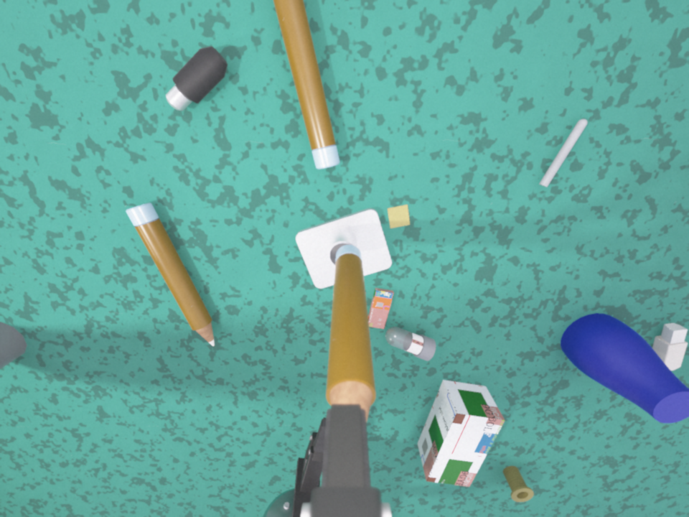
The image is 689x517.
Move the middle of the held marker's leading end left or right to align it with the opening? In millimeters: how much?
4 mm left
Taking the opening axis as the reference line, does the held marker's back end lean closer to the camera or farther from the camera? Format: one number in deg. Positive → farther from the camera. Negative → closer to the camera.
+5.2
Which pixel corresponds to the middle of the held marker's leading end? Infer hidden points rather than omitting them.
(348, 255)
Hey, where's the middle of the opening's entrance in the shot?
(342, 255)
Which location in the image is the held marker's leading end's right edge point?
(360, 255)
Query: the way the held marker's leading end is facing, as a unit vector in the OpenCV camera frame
[0.00, -0.45, 0.89]
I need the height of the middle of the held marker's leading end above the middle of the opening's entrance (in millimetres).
2
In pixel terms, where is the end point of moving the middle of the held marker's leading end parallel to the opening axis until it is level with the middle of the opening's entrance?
(348, 254)
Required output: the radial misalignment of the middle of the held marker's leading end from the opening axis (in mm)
5
